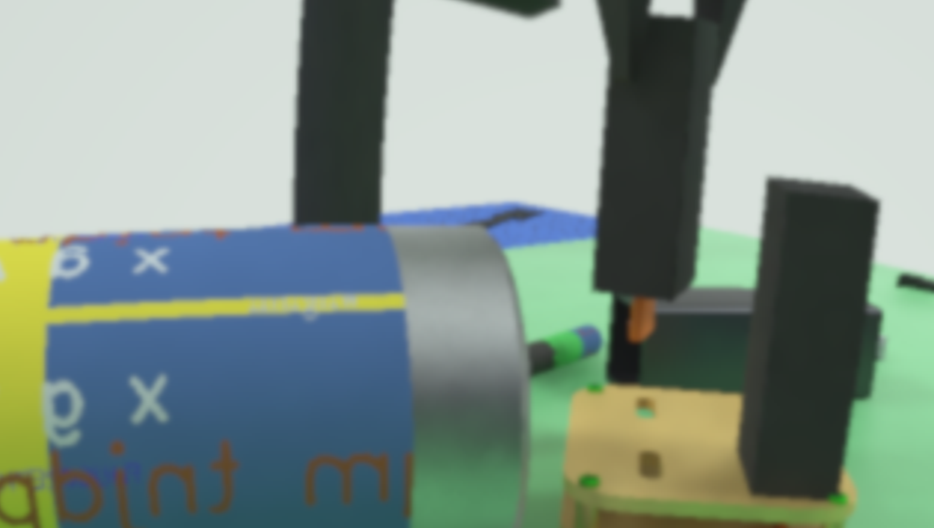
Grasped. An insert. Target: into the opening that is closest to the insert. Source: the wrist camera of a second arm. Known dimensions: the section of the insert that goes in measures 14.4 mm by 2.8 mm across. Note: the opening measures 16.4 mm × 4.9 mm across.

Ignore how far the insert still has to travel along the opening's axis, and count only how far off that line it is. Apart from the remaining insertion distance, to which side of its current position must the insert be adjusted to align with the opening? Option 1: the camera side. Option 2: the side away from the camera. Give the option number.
2
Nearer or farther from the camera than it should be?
nearer
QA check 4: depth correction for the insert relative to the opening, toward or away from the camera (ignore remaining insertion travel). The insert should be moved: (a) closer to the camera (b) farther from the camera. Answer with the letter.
b
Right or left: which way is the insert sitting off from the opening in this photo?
left
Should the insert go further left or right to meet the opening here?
right
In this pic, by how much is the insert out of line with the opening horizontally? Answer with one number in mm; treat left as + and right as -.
+2.5 mm
